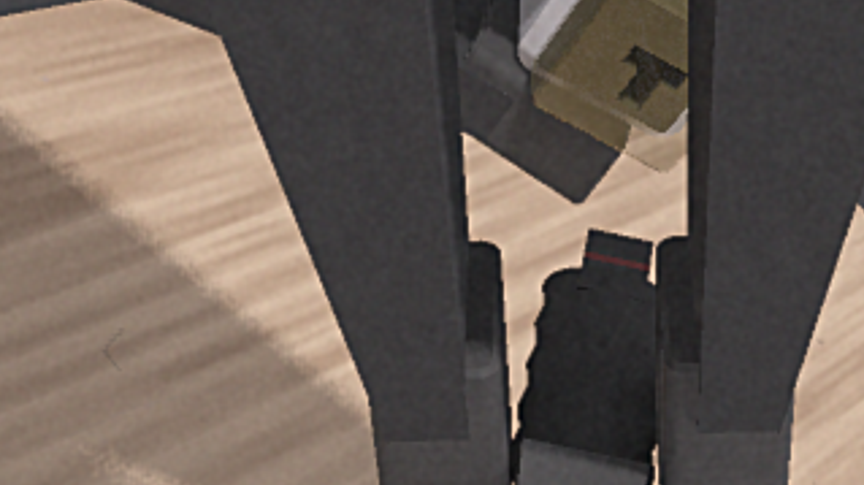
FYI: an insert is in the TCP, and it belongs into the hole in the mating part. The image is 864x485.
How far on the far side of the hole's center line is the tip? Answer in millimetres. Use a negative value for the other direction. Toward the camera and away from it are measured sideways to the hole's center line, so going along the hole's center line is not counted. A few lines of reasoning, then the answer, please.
Tip at [615, 259], hole at [644, 83]
Gap along the axis ≈ 28.6 mm
Pushed straight in, it lands at [611, 75]
Its miss has a component of 8.3 px to the near side
Scale that way ≈ 8.57 px/mm
Offset = 8.3 / 8.57 = 1.0 mm
Final answer: -1.0

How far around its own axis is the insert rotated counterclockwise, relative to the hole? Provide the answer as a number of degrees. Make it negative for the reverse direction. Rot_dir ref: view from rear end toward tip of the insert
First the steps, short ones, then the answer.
Across its tip, its midline runs from [583, 252] to [647, 266]
Matched to the hole, that would run from [588, 243] to [643, 276]
So it's rolled about 23° counterclockwise
Final answer: 23

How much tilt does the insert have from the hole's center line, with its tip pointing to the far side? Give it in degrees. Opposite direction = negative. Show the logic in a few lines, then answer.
Tip at [615, 259]
20 mm back along its center line: [591, 403]
If it were straight, that would be at [619, 414]
The difference has a component of 10.5 px to the near side
At about 8.86 px/mm, that's 10.5 / 8.86 = 1.2 mm
Its rear end leans asin(1.2 / 20) = 3° that way, so its tip points to the far side
Final answer: 3

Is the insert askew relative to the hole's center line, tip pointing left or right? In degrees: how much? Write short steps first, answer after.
Tip at [615, 259]
20 mm back along its center line: [591, 403]
If it were straight, that would be at [619, 414]
The difference has a component of 26.6 px left
At about 12.19 px/mm, that's 26.6 / 12.19 = 2.2 mm
Its rear end leans asin(2.2 / 20) = 6° that way, so its tip points right
Final answer: 6 degrees right

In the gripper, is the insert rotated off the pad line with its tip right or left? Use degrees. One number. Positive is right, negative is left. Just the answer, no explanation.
7
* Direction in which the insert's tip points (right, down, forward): [0.08, -0.69, 0.72]
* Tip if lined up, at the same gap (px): [651, 267]
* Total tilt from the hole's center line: 7 degrees
